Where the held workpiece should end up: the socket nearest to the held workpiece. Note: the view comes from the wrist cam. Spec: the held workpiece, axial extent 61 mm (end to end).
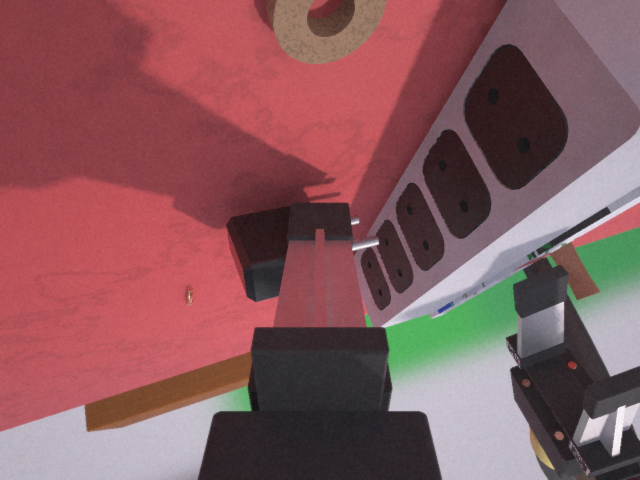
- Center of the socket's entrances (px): (417, 227)
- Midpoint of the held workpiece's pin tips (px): (367, 229)
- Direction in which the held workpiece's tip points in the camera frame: [0.93, -0.21, 0.31]
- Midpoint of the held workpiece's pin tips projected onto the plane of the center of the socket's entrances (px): (411, 218)
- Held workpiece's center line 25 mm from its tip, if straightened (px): (316, 241)
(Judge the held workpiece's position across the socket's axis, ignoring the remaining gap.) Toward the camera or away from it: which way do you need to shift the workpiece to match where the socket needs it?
Toward
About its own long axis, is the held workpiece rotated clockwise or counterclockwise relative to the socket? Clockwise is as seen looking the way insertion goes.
Counterclockwise
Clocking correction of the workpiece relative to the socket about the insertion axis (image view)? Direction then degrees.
CW 32 deg
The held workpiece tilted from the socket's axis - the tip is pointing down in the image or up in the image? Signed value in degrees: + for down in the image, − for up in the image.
0
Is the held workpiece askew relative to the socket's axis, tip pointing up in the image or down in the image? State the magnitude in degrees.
0°
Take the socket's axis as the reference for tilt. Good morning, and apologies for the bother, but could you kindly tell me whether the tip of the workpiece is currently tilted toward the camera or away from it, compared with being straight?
Away
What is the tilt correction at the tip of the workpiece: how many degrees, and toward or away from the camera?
3° toward the camera
